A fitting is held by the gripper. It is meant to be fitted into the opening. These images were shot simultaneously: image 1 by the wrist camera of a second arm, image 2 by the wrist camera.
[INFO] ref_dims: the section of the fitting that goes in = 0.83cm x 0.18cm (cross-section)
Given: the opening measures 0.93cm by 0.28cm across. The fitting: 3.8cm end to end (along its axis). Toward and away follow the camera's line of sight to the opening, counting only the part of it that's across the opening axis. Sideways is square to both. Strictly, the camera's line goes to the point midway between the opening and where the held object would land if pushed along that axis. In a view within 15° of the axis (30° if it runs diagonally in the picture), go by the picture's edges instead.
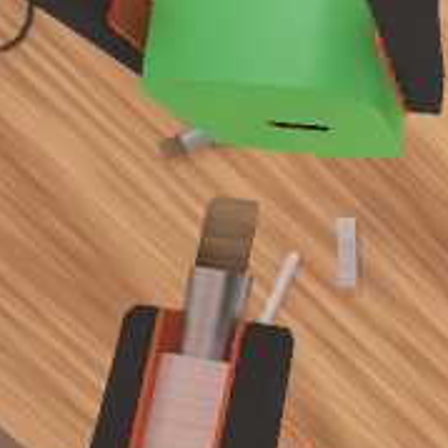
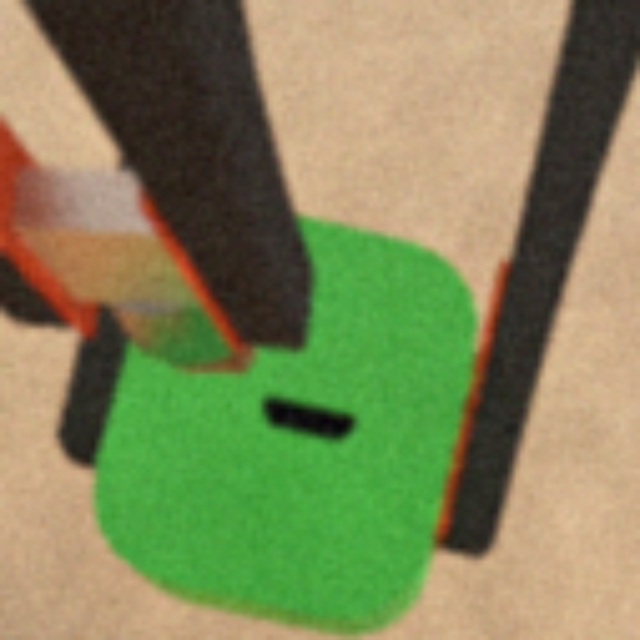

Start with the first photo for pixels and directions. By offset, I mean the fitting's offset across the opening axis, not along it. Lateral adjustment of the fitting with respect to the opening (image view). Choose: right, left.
Right

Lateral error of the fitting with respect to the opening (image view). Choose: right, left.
Left

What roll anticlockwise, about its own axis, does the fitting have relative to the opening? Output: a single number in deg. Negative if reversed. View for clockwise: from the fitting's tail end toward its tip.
10

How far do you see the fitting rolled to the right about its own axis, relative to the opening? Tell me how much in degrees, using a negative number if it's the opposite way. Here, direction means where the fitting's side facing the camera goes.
-10

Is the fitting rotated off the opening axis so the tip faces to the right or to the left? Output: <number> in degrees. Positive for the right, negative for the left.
4

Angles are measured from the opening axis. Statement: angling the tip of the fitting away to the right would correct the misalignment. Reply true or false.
false
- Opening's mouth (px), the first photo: [299, 126]
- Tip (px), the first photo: [237, 199]
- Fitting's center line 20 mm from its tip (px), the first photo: [209, 333]
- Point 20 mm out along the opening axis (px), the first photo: [283, 258]
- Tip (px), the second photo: [213, 365]
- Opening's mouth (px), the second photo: [307, 419]
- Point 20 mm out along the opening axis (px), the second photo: [289, 364]
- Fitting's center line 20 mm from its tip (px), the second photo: [161, 291]
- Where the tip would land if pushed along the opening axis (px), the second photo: [230, 398]
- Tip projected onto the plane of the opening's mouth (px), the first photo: [247, 121]

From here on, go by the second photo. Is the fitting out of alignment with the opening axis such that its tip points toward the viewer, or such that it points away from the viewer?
Toward
